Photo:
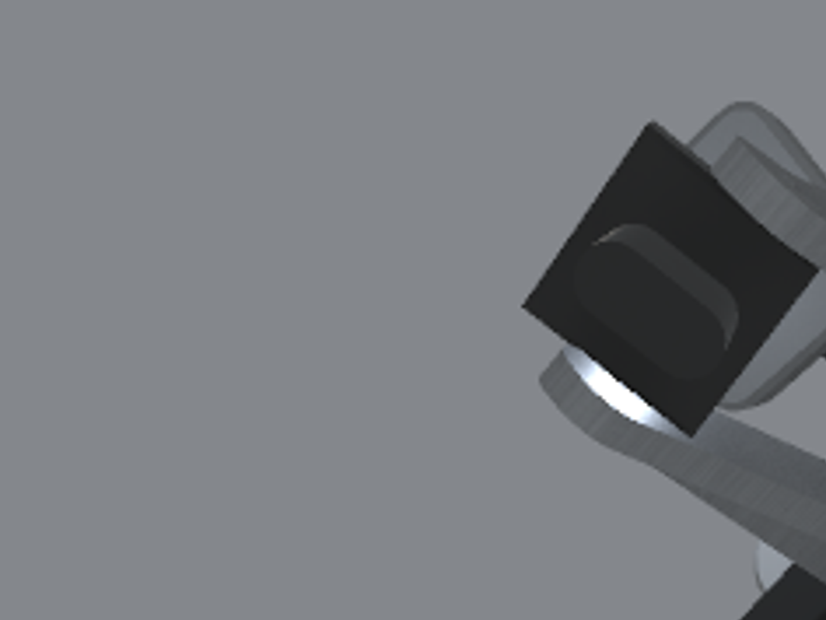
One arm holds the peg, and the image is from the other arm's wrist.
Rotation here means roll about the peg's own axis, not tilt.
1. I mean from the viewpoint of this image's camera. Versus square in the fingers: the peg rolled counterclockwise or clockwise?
Counterclockwise
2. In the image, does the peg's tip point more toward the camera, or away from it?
Toward
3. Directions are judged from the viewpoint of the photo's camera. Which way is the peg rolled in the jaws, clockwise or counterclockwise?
Counterclockwise
